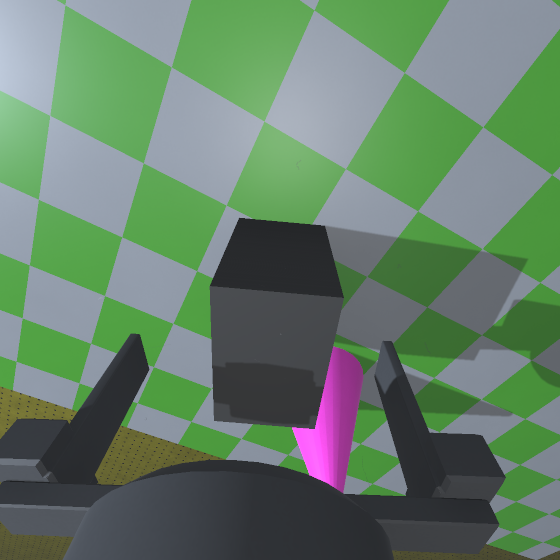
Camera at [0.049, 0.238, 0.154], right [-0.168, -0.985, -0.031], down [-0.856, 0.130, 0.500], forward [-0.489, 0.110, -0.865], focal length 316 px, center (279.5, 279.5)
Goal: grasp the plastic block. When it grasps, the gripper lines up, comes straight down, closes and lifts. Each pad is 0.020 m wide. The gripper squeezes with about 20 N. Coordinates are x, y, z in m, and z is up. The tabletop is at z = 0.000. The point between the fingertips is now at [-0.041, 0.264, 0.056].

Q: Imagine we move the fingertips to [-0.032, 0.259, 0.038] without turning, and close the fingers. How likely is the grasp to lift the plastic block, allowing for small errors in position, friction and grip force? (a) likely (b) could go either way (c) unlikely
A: a

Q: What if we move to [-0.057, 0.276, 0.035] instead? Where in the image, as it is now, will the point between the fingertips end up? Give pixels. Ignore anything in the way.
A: [247, 351]

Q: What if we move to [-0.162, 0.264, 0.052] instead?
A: [300, 496]
